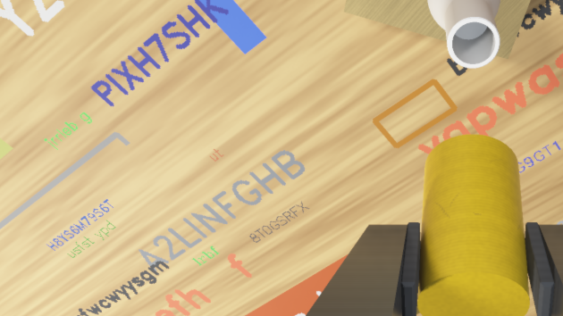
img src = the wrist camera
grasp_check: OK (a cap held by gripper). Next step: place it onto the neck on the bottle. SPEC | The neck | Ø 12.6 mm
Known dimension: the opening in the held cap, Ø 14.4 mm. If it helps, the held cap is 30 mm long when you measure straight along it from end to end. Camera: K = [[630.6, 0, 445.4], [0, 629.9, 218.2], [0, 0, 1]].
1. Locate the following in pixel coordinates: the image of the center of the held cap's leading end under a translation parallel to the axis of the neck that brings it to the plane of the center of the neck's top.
(458, 75)
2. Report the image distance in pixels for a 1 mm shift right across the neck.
4.2
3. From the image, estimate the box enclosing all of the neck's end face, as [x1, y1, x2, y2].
[447, 17, 500, 68]
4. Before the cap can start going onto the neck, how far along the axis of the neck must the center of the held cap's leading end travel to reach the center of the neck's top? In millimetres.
43.5 mm
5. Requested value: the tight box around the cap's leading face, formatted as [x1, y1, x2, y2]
[425, 133, 518, 199]
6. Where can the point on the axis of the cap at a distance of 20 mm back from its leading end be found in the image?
(472, 252)
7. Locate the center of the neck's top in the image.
(473, 43)
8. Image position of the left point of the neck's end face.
(447, 48)
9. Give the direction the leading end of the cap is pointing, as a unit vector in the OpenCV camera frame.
[0.02, -0.76, 0.65]
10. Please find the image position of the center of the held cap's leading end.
(471, 168)
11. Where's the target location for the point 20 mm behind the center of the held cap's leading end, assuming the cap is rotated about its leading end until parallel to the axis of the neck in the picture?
(480, 232)
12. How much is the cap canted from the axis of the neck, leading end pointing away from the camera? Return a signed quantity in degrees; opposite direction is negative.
-13
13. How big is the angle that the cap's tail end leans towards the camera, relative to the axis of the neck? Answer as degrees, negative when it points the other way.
-13
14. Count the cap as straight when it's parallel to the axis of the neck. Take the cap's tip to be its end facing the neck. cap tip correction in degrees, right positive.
-6
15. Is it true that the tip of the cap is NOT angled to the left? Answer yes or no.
yes
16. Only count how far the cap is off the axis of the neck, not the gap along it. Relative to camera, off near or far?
Far
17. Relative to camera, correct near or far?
Near
